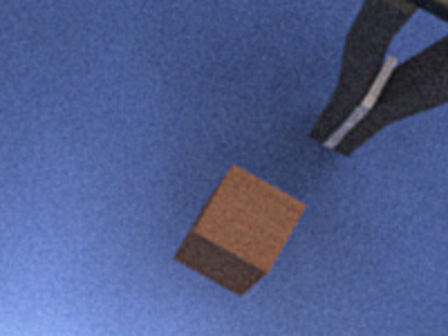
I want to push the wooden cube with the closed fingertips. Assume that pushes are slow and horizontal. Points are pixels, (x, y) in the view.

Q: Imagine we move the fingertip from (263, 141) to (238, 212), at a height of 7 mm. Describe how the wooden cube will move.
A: It slides along with almost no turn.
